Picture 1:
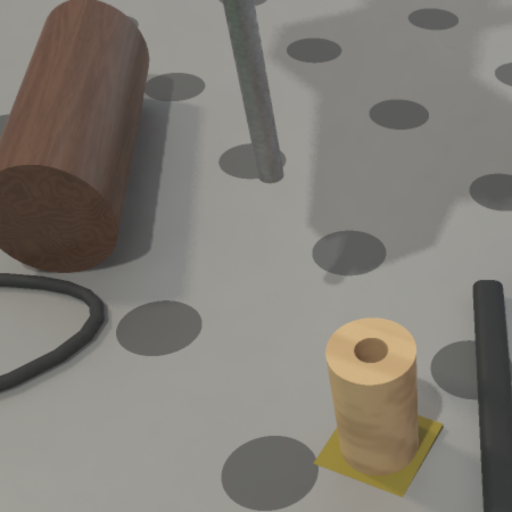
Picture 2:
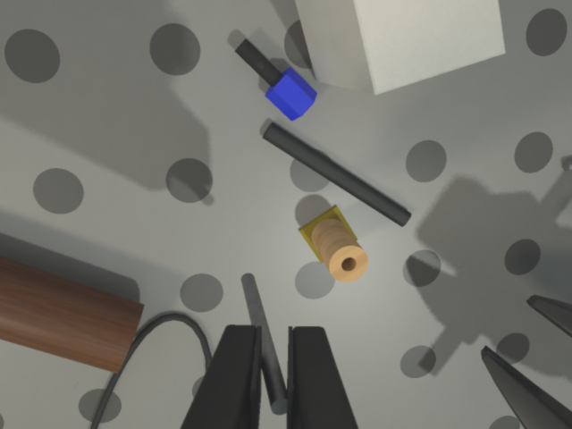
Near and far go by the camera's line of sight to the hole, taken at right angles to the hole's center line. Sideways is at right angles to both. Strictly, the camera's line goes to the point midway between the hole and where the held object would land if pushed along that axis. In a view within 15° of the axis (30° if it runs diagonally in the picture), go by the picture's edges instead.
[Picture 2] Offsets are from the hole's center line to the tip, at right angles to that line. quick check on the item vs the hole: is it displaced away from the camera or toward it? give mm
toward the camera, 20 mm
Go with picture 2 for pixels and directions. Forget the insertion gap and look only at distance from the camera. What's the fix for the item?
Move it away from the camera.
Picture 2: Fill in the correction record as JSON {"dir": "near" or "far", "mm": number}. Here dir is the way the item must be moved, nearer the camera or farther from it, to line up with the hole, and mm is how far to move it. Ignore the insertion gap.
{"dir": "far", "mm": 20}
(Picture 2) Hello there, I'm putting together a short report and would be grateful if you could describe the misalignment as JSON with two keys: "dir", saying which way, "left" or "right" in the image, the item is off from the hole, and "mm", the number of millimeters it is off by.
{"dir": "left", "mm": 38}
